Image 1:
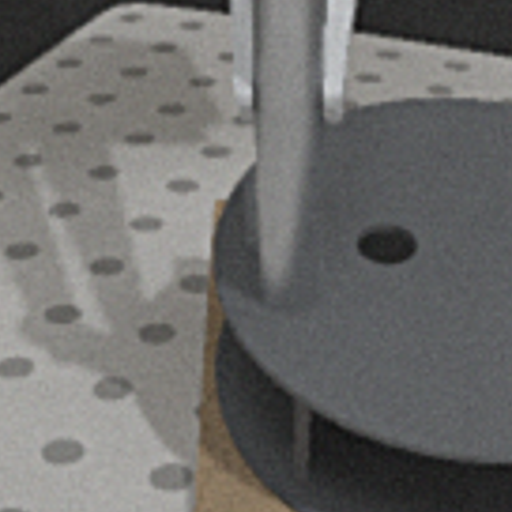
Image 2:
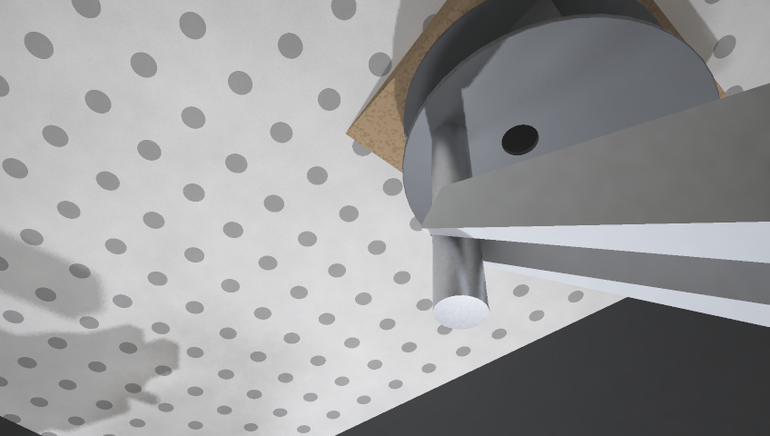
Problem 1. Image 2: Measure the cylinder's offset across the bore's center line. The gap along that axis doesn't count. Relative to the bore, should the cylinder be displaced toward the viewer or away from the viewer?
Away from the viewer
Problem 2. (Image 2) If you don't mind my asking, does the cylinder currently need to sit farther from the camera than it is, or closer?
farther
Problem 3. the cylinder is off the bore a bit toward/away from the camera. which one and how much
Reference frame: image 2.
toward, 9.2 mm
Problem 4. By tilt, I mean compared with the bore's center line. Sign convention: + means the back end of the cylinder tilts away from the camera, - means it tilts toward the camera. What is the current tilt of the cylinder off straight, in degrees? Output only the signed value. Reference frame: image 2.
-2
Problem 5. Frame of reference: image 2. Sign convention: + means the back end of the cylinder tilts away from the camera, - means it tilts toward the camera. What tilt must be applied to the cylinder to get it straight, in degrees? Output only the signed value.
+2
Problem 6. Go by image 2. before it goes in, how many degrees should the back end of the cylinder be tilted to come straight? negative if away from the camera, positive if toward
-2°
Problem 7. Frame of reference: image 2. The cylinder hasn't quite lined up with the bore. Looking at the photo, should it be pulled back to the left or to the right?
It should be pulled back to the right.
